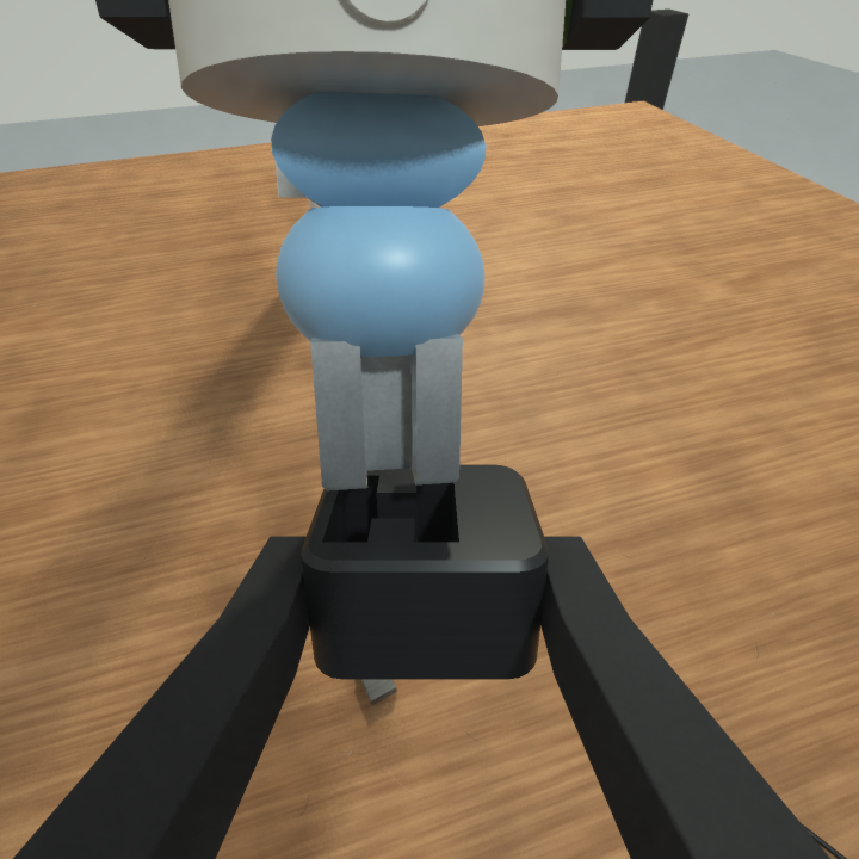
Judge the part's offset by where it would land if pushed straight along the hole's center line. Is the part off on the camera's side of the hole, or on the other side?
the other side

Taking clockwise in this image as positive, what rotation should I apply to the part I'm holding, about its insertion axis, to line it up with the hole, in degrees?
+8°

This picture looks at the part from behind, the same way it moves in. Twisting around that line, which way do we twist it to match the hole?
Clockwise.

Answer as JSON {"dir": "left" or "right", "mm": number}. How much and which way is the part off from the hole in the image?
{"dir": "left", "mm": 1.2}

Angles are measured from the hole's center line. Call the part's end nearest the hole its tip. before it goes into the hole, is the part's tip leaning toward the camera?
yes

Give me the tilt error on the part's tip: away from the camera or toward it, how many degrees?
Toward the camera, 3°
